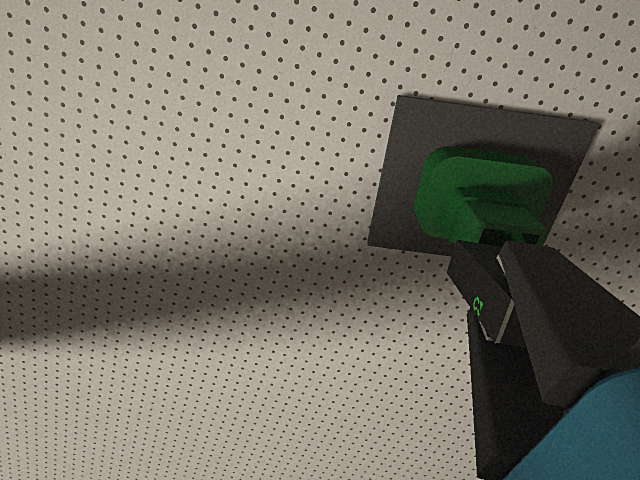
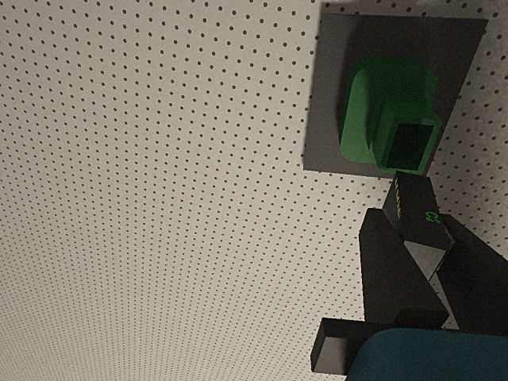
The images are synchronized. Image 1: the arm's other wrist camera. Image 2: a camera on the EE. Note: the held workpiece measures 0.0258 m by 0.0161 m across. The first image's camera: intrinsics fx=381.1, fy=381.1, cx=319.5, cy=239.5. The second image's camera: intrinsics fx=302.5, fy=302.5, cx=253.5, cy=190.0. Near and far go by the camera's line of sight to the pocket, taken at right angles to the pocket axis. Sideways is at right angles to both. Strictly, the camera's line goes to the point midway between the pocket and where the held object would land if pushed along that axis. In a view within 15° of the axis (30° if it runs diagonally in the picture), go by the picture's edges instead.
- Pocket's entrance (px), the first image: [505, 247]
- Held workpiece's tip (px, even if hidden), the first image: [479, 260]
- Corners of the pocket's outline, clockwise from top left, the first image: [483, 228], [540, 235], [526, 266], [472, 259]
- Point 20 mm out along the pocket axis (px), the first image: [522, 270]
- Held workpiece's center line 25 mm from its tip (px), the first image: [503, 285]
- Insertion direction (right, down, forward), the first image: [0.05, -0.48, 0.88]
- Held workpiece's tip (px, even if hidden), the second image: [404, 193]
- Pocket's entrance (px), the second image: [408, 147]
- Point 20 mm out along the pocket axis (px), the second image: [418, 165]
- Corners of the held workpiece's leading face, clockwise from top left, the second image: [397, 171], [427, 177], [410, 213], [383, 207]
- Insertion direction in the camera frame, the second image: [0.17, -0.56, 0.81]
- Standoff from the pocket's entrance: 17.3 mm
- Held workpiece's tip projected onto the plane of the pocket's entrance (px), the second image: [397, 176]
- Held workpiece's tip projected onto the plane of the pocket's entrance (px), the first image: [467, 241]
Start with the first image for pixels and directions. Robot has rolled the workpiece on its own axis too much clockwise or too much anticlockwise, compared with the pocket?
clockwise
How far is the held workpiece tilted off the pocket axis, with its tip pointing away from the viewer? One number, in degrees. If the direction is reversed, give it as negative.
6
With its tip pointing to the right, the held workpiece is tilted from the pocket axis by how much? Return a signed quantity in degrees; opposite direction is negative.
-7
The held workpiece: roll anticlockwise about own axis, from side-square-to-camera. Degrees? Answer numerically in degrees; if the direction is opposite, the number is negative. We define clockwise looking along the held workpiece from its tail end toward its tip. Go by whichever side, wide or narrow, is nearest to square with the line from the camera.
35
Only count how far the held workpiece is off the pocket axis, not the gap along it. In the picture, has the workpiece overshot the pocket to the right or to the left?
It has overshot to the left.
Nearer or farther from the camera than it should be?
nearer
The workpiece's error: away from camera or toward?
Toward the camera.
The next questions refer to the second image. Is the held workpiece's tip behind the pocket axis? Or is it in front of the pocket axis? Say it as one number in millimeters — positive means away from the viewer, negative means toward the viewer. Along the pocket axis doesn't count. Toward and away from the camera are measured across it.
15.0
